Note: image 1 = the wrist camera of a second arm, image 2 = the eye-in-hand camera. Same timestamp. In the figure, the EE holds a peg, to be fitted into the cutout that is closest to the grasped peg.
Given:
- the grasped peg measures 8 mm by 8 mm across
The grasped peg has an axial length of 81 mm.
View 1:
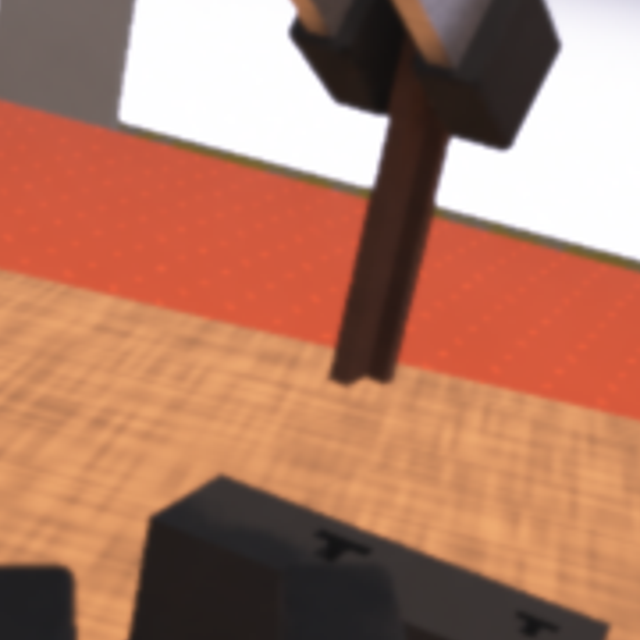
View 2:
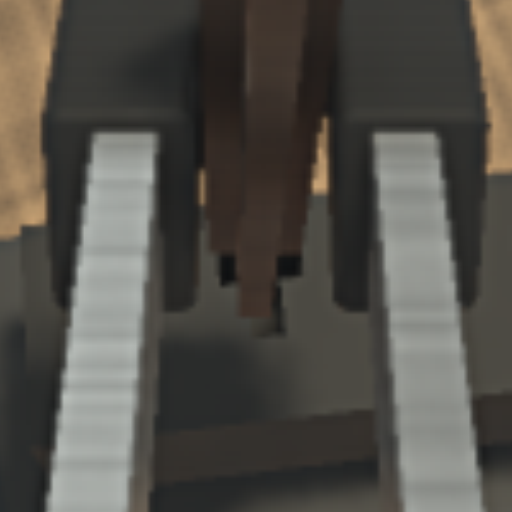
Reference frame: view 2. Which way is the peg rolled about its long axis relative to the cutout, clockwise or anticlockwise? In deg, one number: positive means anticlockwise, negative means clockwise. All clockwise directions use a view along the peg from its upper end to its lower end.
-7
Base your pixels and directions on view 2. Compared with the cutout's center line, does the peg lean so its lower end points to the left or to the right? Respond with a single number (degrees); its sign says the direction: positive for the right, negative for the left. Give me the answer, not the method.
-1
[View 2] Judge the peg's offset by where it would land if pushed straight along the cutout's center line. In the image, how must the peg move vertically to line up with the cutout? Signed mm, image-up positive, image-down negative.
+4.6 mm
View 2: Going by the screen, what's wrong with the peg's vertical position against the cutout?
It's low
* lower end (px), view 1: [352, 376]
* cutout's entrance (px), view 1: [334, 548]
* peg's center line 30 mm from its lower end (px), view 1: [403, 155]
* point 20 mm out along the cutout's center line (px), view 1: [364, 418]
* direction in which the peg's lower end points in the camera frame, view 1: [-0.17, 0.90, 0.41]
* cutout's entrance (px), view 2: [264, 292]
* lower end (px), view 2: [254, 269]
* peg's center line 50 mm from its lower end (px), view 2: [268, 75]
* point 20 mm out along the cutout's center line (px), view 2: [264, 237]
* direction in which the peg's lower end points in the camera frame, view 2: [-0.02, 0.47, 0.88]
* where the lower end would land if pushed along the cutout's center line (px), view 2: [255, 339]
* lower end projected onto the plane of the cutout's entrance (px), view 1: [312, 555]
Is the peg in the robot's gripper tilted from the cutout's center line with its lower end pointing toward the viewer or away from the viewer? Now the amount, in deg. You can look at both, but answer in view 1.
away, 2°
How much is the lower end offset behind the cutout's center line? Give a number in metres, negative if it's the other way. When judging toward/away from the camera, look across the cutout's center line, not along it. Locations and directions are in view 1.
-0.0037
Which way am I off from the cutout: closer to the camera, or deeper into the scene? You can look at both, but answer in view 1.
Closer to the camera.
